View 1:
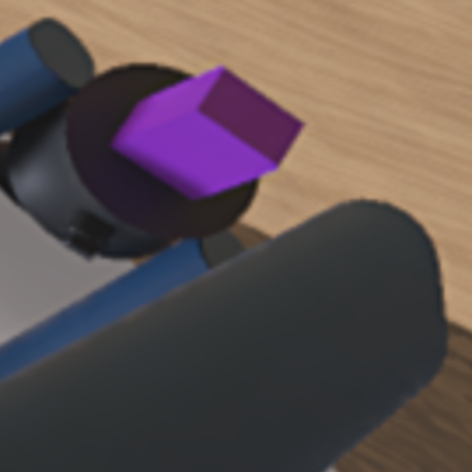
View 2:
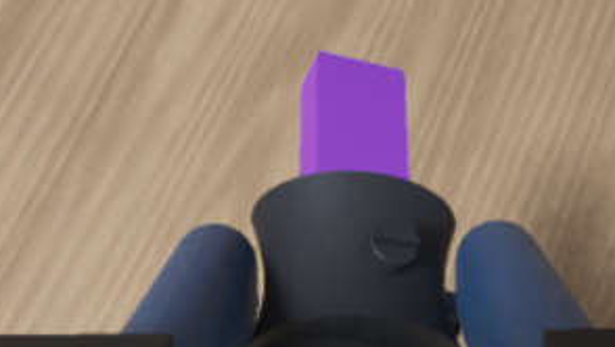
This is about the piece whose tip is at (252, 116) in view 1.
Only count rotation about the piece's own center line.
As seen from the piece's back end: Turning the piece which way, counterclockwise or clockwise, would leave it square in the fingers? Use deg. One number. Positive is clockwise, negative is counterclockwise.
-20

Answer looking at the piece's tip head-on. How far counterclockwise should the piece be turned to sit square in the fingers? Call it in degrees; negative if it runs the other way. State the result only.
-20

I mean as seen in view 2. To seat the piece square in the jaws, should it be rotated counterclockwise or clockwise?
counterclockwise

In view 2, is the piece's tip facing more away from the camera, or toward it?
away

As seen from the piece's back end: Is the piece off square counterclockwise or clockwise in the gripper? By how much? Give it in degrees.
clockwise, 20°
